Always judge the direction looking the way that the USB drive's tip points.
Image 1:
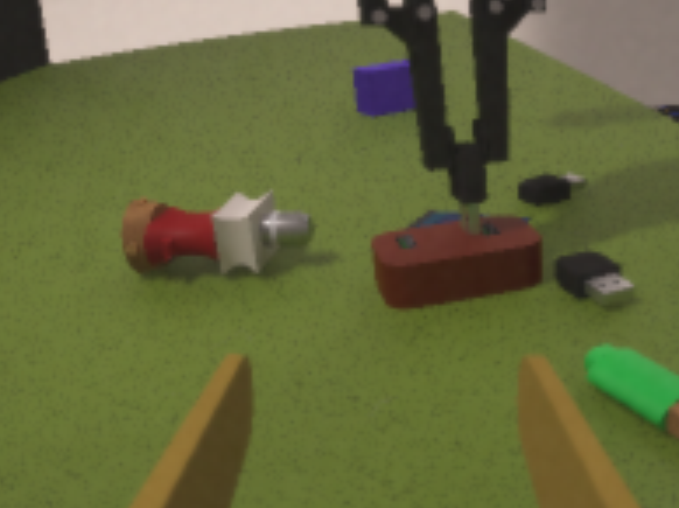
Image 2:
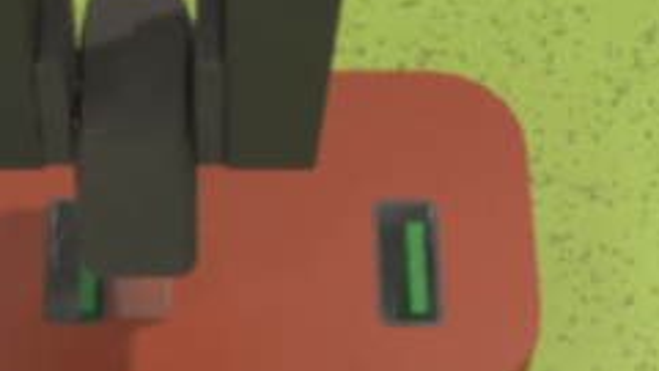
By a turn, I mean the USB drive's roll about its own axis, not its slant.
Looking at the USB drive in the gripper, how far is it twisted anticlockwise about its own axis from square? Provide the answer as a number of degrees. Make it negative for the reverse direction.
0
